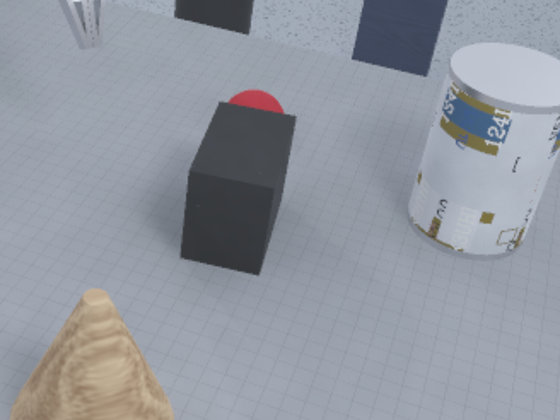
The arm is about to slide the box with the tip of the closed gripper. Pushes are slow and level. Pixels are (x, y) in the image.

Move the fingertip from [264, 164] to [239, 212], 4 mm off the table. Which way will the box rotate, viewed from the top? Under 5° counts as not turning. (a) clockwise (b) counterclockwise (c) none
c

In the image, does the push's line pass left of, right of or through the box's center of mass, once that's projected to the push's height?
Through it

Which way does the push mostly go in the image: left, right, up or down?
down
